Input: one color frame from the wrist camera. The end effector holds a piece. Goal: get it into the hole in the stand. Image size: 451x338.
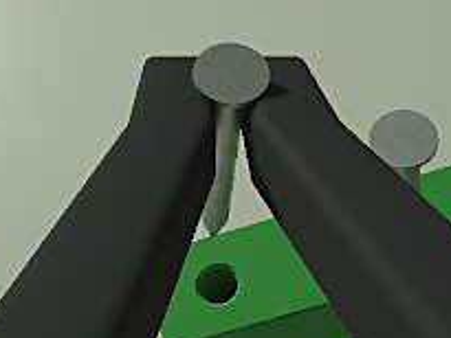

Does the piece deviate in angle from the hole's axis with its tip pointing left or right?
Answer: Left
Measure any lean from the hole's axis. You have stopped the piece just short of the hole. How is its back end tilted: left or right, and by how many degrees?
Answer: Right, 13°
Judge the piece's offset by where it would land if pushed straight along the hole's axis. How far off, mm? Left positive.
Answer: -3 mm
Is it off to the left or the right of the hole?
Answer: right
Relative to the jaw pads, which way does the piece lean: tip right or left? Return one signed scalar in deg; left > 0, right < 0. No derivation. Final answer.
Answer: 0
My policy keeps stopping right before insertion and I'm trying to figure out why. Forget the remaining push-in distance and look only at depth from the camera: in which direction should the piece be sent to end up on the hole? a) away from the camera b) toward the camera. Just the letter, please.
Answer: b
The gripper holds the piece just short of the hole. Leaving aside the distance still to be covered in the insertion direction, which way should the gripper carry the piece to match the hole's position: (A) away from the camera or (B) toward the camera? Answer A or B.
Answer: B
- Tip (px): (212, 235)
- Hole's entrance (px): (217, 284)
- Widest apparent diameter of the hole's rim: 39 px
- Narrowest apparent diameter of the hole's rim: 36 px
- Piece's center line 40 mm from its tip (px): (228, 96)
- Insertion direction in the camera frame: [0.24, 0.57, 0.79]
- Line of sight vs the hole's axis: 26 degrees
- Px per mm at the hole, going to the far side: 5.3
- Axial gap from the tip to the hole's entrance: 12 mm
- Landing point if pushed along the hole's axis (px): (225, 265)
